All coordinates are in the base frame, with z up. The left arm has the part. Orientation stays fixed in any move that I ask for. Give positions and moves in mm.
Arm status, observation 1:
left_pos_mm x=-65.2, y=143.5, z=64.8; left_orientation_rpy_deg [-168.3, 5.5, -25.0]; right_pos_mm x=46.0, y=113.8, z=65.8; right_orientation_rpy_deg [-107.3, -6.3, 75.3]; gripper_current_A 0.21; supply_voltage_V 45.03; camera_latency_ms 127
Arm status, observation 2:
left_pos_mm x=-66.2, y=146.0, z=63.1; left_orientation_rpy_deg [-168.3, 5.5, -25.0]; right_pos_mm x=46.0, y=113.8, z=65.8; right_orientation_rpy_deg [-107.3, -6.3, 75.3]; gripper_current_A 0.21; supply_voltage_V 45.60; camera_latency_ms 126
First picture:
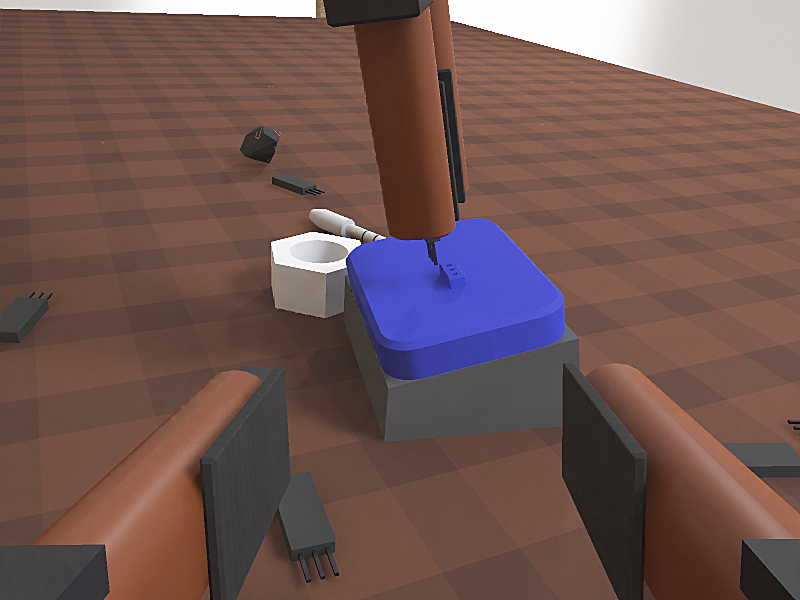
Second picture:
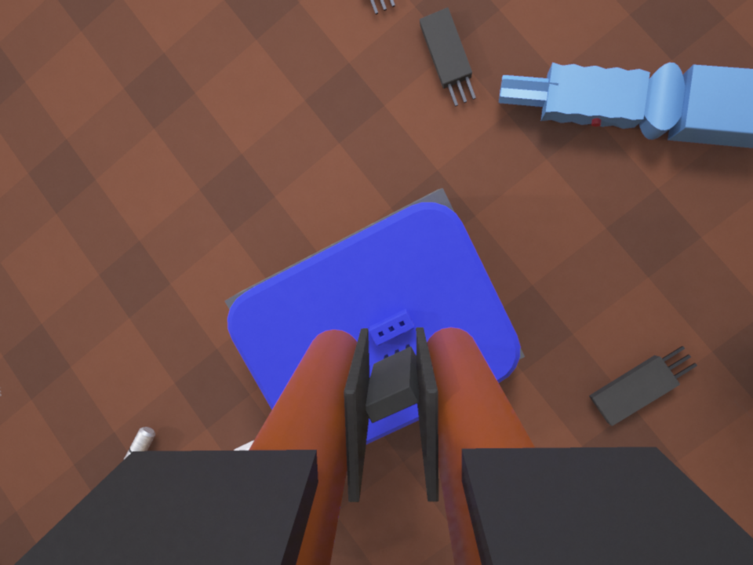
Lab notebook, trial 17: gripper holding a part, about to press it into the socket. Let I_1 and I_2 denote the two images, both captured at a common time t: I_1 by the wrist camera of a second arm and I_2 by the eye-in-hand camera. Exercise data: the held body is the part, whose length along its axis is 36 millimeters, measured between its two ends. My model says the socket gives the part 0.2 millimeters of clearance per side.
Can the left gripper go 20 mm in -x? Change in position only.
x=-20.0, y=0.0, z=0.0
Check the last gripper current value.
0.21 A
